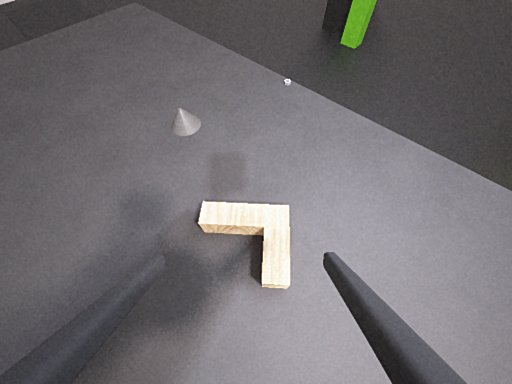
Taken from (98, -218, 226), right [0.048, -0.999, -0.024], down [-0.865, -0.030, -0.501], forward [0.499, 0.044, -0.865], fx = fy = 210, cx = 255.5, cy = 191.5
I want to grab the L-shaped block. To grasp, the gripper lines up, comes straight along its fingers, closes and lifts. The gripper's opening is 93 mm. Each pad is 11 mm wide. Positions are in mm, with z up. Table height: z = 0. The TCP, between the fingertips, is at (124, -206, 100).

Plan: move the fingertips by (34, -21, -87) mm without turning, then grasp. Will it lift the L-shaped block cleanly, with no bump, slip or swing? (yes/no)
yes
